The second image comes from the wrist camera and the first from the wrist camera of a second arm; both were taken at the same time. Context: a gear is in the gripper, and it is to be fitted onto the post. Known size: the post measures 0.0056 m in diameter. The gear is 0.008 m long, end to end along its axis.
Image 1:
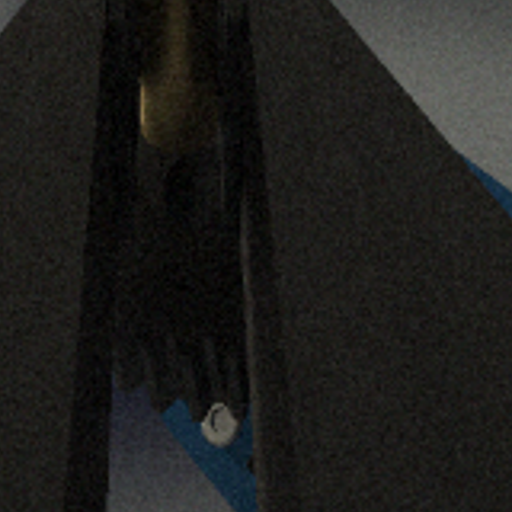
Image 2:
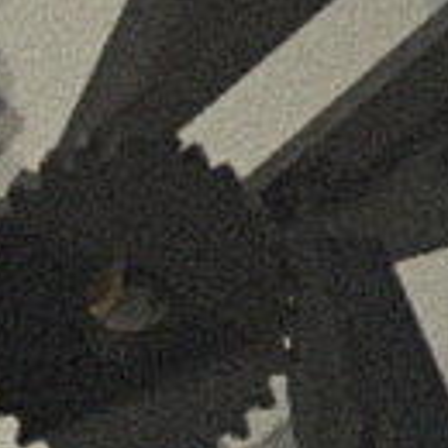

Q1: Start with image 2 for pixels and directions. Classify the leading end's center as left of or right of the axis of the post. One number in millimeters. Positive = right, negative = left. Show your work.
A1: Leading end at (128, 285), post at (85, 282)
Gap along the axis ≈ 2.7 mm
Pushed straight on, it lands at (128, 281)
Its miss has a component of 43.0 px right
Scale that way ≈ 13.0 px/mm
Offset = 43.0 / 13.0 = 3.3 mm
Answer: 3.3

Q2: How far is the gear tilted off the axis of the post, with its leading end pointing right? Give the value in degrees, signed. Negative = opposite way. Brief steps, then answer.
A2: Leading end at (128, 285)
10 mm back along its center line: (128, 322)
If it were straight, that would be at (129, 302)
The difference has a component of 0.8 px left
At about 15.17 px/mm, that's 0.8 / 15.17 = 0.1 mm
Its back end leans asin(0.1 / 10) = 1° that way, so its leading end points right
Answer: 1

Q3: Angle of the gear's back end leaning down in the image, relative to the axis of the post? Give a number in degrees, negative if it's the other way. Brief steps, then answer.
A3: Leading end at (128, 285)
10 mm back along its center line: (128, 322)
If it were straight, that would be at (129, 302)
The difference has a component of 20.9 px down in the image
At about 15.47 px/mm, that's 20.9 / 15.47 = 1.4 mm
Its back end leans asin(1.4 / 10) = 8° that way, so its leading end points up in the image
Answer: 8

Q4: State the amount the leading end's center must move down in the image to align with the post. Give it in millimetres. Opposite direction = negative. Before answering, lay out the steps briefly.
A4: Leading end at (128, 285), post at (85, 282)
Gap along the axis ≈ 2.7 mm
Pushed straight on, it lands at (128, 281)
Its miss has a component of 1.1 px up in the image
Scale that way ≈ 13.22 px/mm
Offset = 1.1 / 13.22 = 0.1 mm
Answer: 0.1
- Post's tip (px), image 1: (179, 131)
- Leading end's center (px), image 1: (209, 186)
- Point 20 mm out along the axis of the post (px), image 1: (183, 315)
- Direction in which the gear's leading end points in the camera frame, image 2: [-0.01, -0.03, 1.00]
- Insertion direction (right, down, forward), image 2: [-0.01, 0.10, 0.99]
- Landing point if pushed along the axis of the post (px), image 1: (208, 159)
